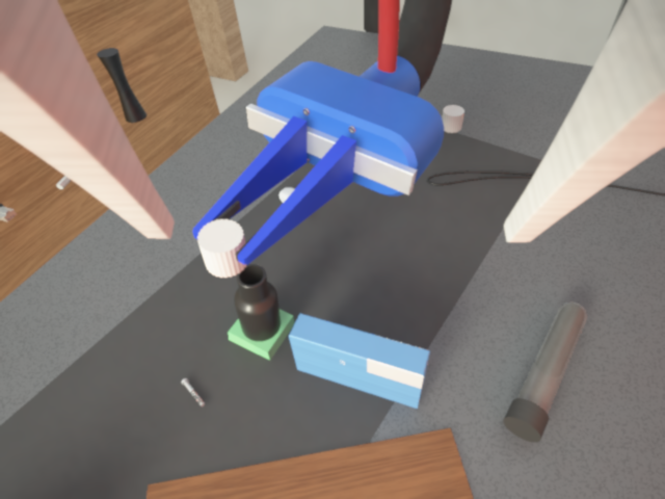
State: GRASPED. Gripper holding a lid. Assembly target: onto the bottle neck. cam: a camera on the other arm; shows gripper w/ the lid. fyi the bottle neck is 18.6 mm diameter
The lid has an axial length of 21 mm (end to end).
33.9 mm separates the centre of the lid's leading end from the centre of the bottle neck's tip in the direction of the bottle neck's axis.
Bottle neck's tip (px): (251, 275)
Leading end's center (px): (227, 260)
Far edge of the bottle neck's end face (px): (248, 264)
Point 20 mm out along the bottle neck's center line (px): (247, 255)
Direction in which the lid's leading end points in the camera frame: [-0.04, 0.63, 0.77]

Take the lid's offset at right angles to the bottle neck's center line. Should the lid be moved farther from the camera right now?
Yes
